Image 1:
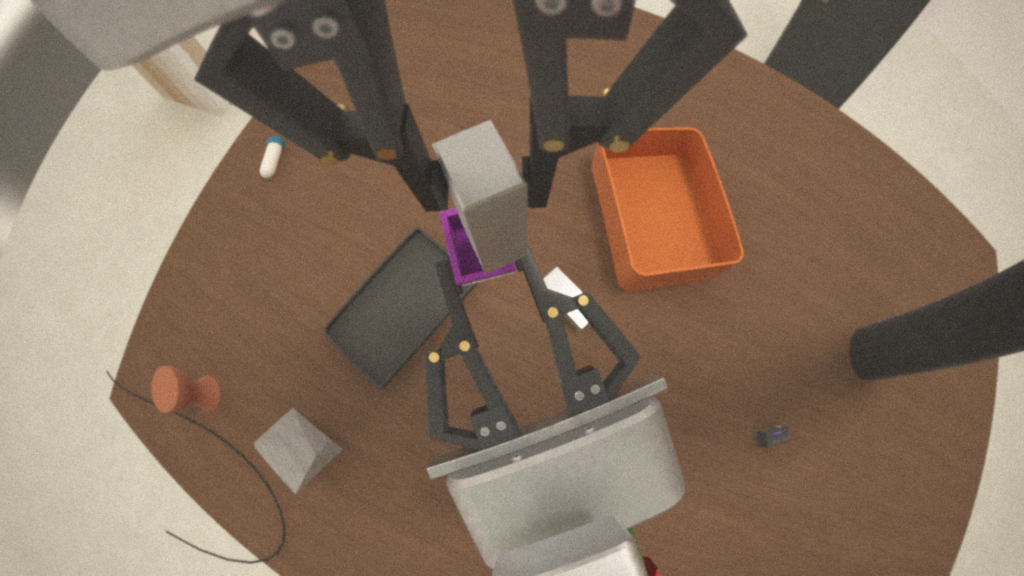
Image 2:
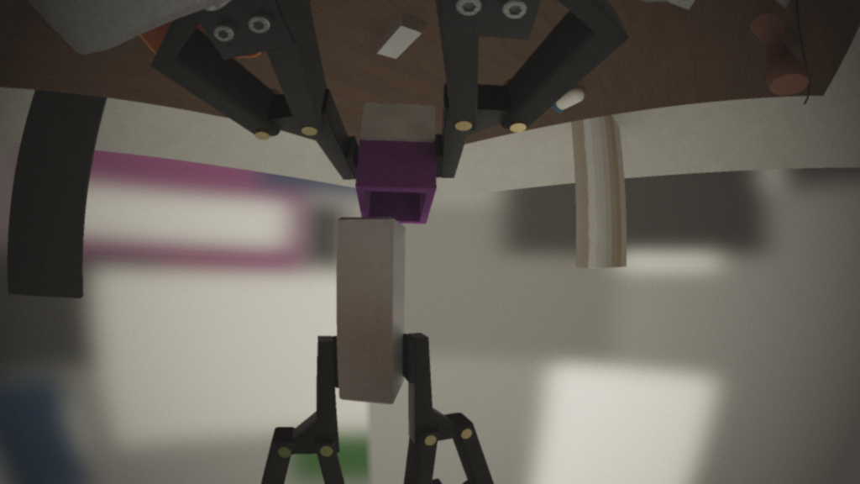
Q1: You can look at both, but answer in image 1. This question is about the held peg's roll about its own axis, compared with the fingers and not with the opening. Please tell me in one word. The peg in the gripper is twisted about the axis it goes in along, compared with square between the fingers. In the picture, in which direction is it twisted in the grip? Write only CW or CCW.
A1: CCW

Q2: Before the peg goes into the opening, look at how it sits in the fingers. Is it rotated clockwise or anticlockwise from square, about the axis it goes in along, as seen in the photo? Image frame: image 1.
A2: It's rotated anticlockwise from square.

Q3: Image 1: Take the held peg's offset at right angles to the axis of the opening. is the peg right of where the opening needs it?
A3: yes

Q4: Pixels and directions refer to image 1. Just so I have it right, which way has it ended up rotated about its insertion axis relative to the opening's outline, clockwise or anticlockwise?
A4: Anticlockwise

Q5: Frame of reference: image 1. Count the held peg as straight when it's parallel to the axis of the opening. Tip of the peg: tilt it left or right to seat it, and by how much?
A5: Left by 4°

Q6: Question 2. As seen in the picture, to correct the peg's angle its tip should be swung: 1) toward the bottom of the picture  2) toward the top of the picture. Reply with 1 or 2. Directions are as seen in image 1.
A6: 2

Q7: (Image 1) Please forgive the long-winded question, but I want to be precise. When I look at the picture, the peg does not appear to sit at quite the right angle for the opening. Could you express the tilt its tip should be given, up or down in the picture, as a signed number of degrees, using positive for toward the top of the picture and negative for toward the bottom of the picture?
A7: +13°

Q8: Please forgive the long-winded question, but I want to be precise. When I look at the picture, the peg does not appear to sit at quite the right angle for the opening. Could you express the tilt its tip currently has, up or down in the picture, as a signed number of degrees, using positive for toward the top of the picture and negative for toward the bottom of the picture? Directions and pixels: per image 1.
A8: -13°
